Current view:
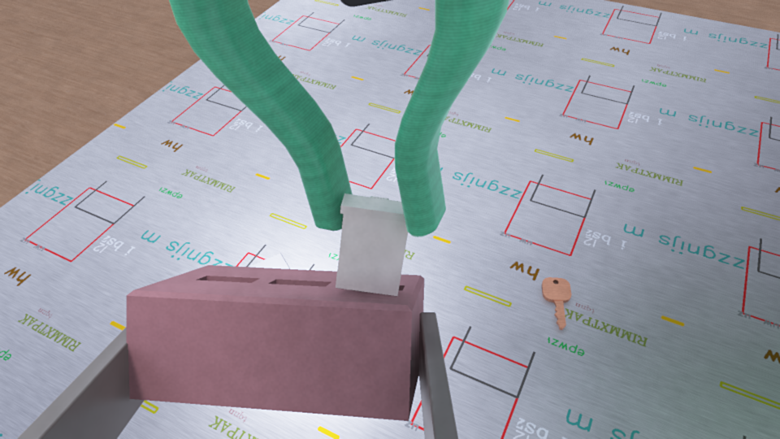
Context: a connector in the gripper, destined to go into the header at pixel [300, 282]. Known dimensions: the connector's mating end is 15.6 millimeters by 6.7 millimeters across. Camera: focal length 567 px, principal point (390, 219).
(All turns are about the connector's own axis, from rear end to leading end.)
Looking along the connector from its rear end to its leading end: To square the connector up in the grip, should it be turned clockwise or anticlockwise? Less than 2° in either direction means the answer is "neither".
Clockwise

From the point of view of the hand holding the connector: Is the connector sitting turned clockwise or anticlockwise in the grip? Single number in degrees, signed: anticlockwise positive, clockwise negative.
20

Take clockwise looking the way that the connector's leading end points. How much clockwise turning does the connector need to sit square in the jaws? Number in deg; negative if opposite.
20
